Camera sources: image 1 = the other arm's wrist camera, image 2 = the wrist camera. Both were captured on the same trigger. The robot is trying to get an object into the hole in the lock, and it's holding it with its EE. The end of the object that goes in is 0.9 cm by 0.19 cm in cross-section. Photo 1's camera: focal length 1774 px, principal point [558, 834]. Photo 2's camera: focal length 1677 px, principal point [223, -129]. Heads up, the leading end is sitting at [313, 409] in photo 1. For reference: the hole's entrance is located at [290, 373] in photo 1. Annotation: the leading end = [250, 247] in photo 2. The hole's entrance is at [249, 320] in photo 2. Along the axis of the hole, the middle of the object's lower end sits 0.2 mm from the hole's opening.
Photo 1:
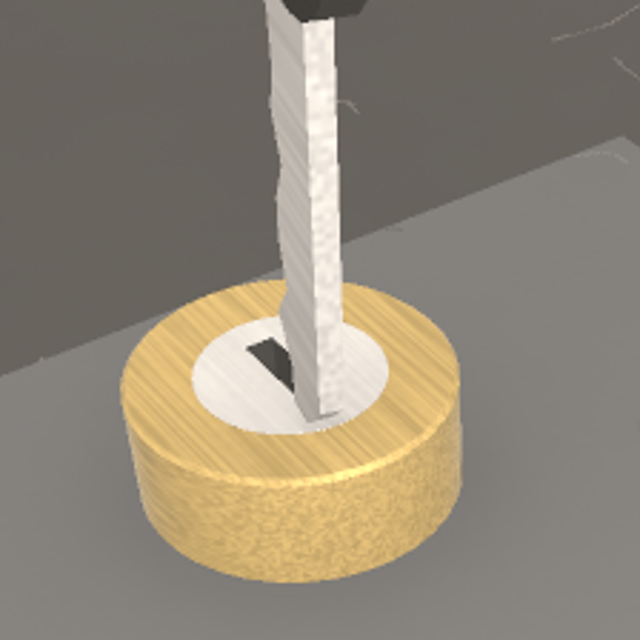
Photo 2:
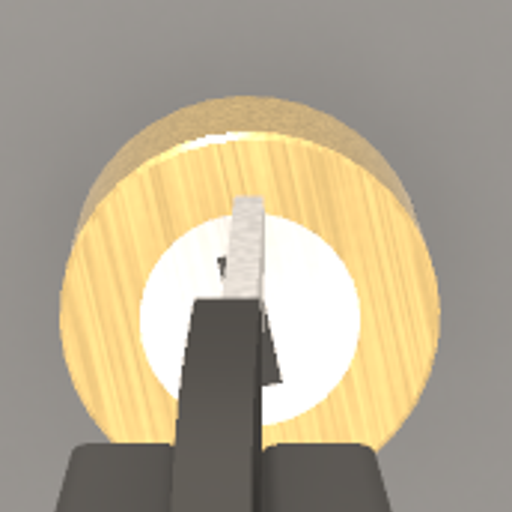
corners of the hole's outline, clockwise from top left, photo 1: [244, 348], [272, 337], [338, 398], [310, 410]
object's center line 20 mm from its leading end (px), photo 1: [301, 162]
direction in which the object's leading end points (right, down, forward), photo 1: [-0.07, 0.63, 0.77]
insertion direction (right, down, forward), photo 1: [-0.02, 0.63, 0.78]
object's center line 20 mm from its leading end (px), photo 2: [240, 365]
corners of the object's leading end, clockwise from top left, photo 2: [236, 228], [264, 228], [264, 267], [236, 267]
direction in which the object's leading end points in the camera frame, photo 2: [0.04, -0.10, 0.99]
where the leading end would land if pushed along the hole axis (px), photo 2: [250, 246]
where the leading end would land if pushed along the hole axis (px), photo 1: [313, 411]

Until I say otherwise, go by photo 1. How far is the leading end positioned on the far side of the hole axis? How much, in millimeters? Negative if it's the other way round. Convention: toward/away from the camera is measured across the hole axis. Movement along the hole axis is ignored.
-5

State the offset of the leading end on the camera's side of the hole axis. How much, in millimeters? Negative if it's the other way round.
5

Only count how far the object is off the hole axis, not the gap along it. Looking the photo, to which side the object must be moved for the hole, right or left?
Left

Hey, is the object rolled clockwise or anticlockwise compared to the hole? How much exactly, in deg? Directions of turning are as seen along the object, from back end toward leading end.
13° clockwise

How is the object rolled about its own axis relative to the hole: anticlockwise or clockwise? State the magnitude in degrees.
13° clockwise

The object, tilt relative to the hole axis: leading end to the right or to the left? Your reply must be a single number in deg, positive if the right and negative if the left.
-3
